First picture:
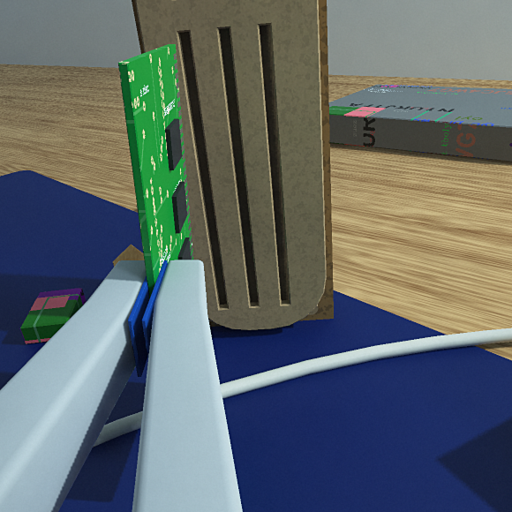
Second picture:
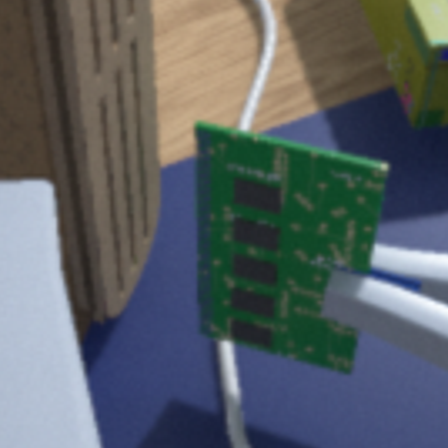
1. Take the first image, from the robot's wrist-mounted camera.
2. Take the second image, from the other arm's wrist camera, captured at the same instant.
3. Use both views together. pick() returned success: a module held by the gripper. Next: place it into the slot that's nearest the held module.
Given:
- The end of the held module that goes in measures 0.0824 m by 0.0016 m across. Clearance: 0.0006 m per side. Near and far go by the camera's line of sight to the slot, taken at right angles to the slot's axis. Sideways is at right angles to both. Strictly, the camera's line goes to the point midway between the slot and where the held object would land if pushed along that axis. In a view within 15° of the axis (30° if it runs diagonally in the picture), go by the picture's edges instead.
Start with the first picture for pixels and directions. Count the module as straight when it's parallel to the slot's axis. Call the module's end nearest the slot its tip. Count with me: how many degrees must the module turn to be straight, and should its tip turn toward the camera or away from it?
2 degrees, toward the camera.
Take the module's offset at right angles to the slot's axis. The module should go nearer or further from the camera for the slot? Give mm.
Nearer, 1 mm.
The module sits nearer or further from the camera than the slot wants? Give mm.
Further, 1 mm.
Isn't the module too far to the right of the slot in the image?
No
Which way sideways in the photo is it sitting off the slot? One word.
left
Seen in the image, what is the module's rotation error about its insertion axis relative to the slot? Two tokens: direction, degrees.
clockwise 4
